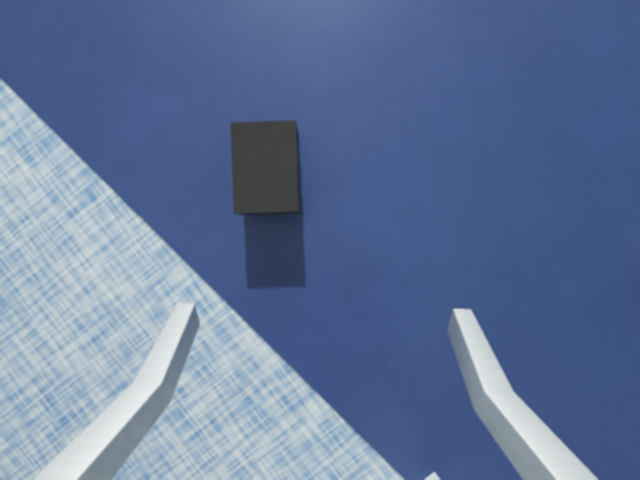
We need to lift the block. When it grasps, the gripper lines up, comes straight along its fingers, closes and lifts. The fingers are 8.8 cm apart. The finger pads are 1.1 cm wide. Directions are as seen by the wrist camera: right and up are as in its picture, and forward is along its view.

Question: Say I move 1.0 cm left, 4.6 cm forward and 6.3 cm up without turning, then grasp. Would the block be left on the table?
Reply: No

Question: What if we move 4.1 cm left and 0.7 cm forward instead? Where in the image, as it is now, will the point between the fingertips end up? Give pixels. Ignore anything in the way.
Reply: [212, 312]

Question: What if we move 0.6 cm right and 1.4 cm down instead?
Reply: [341, 356]
